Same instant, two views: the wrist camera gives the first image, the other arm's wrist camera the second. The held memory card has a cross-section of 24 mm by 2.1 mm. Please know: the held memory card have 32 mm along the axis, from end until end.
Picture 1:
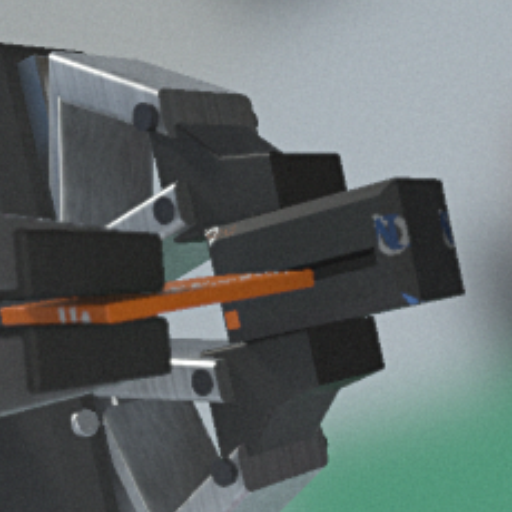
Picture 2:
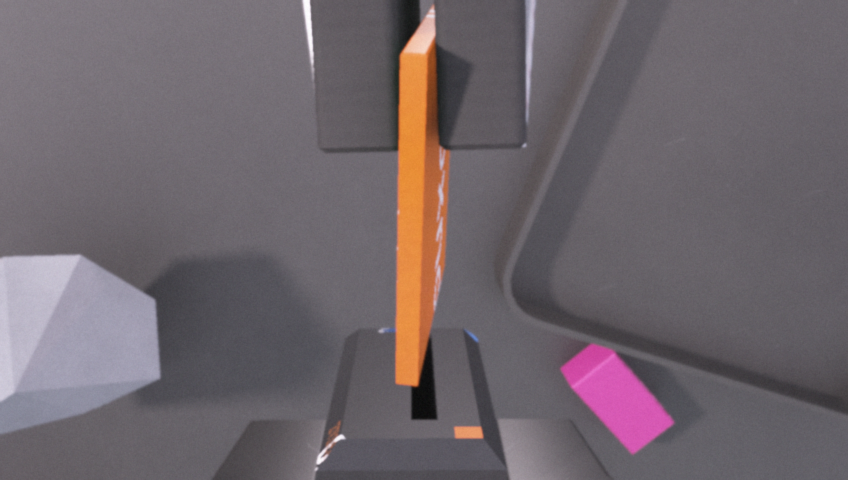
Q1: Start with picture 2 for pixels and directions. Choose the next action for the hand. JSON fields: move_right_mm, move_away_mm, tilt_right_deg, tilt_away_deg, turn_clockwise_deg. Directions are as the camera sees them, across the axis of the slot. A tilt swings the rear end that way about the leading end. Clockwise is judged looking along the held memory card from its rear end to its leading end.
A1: {"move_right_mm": 0.0, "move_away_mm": 3.4, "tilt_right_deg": -1, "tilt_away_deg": 14, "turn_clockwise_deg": -8}
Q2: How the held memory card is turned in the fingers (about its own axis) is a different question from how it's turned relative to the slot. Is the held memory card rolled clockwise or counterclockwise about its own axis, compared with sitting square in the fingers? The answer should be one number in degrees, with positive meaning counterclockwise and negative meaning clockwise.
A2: -1
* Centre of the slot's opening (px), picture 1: (305, 273)
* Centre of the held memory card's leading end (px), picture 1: (256, 281)
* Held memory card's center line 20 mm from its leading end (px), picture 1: (136, 301)
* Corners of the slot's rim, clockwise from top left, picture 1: (238, 281), (373, 246), (377, 265), (242, 298)
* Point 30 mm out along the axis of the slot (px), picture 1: (167, 287)
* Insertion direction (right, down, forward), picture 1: [0.44, -0.14, 0.89]
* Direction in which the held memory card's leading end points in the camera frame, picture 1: [0.63, -0.20, 0.75]
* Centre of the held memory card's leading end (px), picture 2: (423, 319)
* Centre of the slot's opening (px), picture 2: (422, 371)
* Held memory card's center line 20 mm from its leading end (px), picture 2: (428, 146)
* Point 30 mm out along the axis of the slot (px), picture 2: (423, 109)
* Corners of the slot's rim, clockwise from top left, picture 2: (411, 334), (431, 334), (437, 419), (411, 419)
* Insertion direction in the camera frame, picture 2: [0.00, 0.97, 0.23]
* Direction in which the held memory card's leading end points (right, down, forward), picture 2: [-0.03, 0.89, 0.46]
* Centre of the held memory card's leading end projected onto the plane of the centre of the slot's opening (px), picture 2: (422, 383)
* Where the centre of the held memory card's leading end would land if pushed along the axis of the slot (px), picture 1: (287, 277)
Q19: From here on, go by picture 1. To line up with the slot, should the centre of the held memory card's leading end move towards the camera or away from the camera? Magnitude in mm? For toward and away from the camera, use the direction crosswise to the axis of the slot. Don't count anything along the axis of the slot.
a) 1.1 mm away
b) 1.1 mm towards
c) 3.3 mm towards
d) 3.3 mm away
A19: c
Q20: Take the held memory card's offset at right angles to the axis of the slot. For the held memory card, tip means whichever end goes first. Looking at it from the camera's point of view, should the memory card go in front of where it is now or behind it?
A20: front
